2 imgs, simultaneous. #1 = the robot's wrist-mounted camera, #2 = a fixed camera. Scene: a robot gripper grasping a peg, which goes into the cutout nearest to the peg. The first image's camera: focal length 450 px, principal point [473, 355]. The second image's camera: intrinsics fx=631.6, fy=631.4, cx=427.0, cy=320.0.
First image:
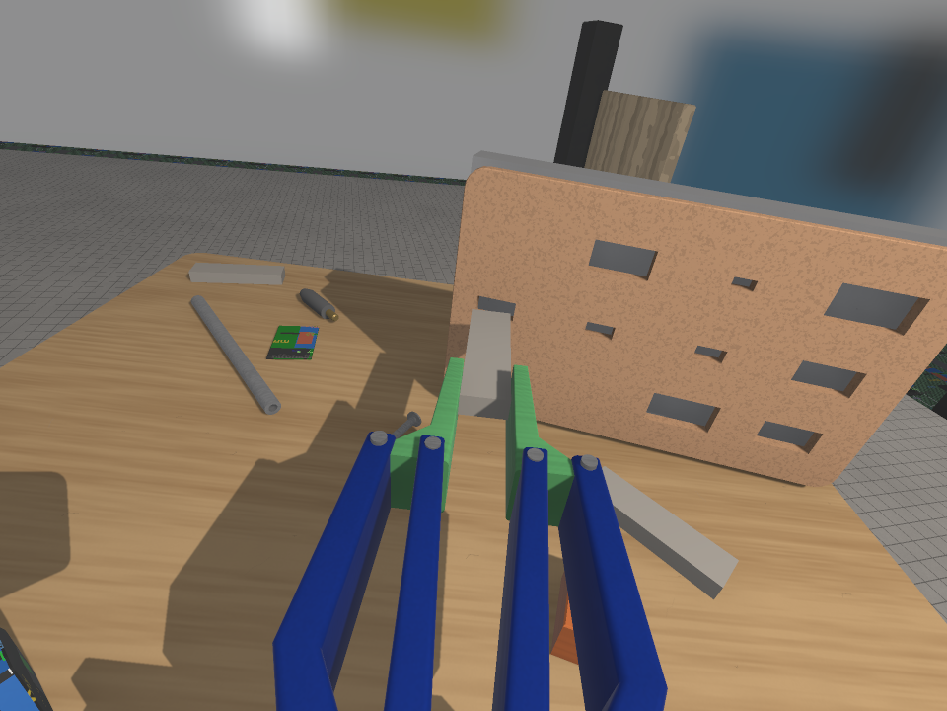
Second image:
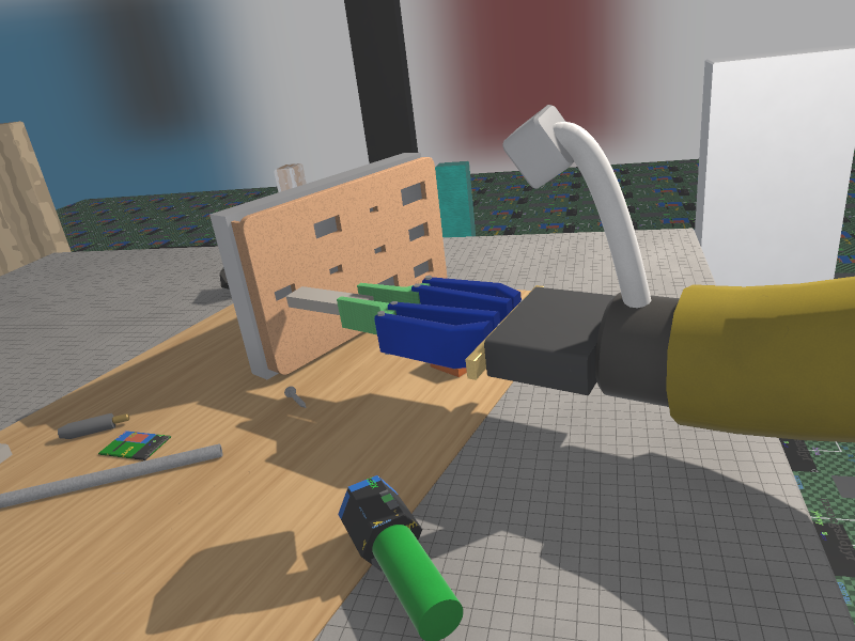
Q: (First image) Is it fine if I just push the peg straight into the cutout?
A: No. Tilt the peg's tail end 9° left, pivoting on its tip. Then push it straight in.
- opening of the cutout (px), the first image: [495, 308]
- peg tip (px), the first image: [490, 319]
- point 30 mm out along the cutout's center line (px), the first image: [483, 336]
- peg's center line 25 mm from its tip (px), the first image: [488, 346]
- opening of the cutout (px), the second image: [285, 293]
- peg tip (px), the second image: [295, 296]
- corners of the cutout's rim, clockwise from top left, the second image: [274, 292], [294, 283], [297, 295], [277, 304]
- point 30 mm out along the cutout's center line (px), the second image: [311, 300]
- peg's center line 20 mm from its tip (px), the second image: [315, 299]
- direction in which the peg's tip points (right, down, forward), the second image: [-0.85, -0.13, 0.50]
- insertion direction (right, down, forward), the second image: [-0.76, -0.18, 0.62]
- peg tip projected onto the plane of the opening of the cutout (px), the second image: [285, 294]
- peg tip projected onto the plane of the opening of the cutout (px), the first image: [494, 309]
